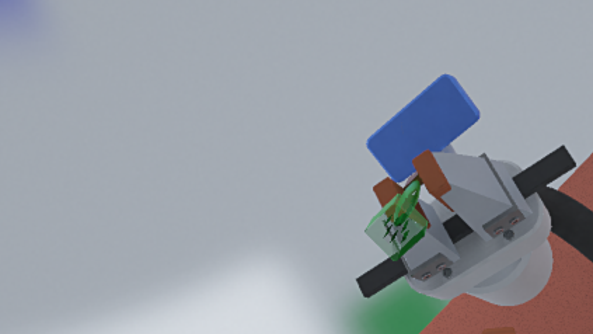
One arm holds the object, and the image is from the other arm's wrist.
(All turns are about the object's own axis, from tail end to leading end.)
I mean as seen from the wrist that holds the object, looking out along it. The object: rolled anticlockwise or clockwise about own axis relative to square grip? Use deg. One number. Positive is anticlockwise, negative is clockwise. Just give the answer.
-10
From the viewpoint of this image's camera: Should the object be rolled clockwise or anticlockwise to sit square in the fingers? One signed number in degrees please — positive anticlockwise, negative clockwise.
-10
